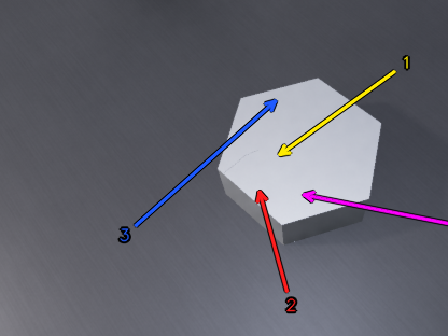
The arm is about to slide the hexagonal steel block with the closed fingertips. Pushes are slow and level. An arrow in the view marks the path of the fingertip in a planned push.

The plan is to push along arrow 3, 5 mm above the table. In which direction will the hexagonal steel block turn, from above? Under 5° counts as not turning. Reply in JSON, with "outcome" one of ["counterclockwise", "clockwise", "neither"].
{"outcome": "clockwise"}
